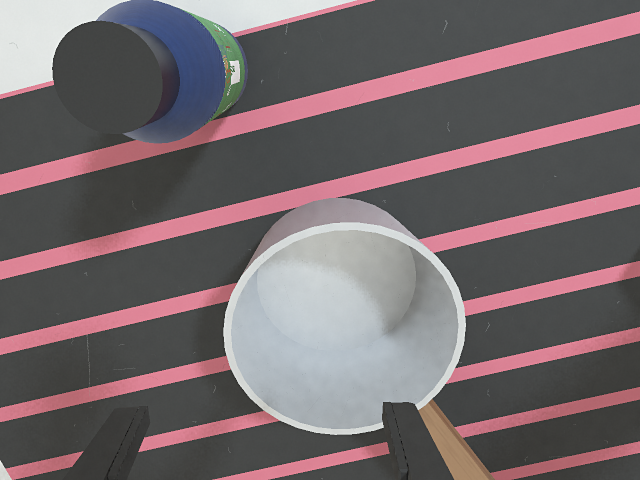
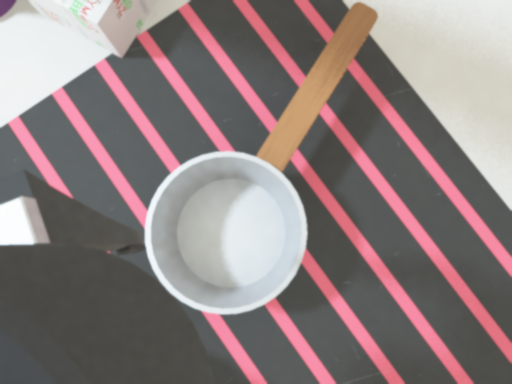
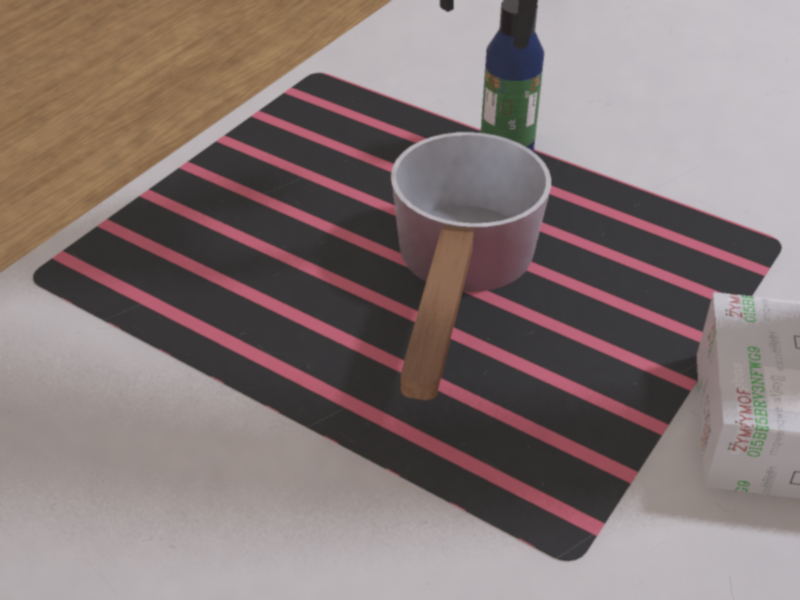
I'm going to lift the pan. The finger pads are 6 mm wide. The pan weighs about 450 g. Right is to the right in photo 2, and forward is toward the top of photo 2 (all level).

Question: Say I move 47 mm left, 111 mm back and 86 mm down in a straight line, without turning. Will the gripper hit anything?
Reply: Yes.
